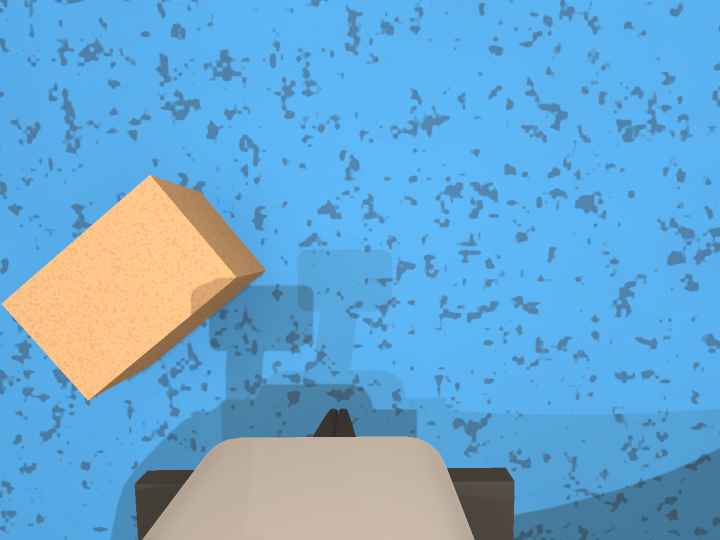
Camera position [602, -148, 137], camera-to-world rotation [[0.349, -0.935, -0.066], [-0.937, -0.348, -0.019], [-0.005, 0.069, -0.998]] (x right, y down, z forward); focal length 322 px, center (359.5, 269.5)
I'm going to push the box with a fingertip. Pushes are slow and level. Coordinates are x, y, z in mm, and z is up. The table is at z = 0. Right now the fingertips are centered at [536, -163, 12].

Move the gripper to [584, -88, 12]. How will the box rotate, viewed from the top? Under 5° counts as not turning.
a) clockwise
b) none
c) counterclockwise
c

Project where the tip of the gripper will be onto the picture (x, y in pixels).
[199, 236]

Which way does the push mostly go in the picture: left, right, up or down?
up

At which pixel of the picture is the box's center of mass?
[150, 284]

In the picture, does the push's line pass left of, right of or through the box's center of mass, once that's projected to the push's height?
Right of it
